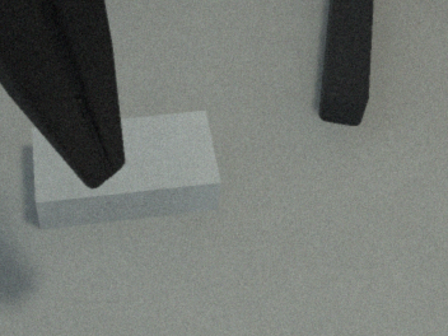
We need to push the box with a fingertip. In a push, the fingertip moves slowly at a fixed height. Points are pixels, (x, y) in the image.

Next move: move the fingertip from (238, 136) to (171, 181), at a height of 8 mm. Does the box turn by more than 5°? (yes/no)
yes
